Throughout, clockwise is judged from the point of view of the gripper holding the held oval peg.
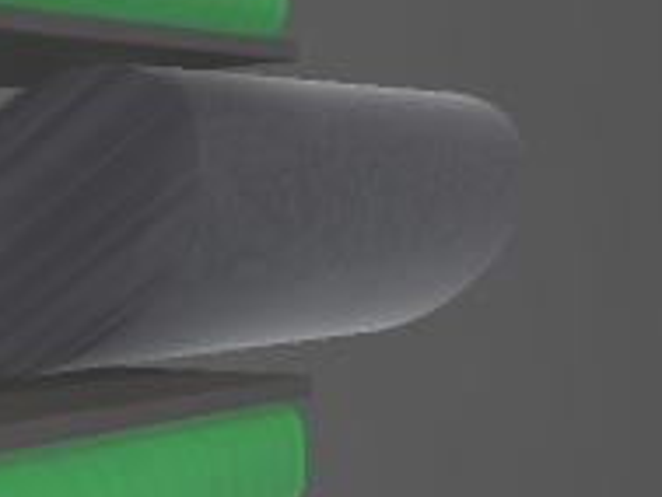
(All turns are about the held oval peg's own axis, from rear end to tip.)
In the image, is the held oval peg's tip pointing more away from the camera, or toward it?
Away
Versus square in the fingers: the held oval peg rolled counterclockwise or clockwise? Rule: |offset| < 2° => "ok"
Counterclockwise
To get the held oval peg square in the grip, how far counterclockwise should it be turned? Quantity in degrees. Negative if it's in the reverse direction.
-30
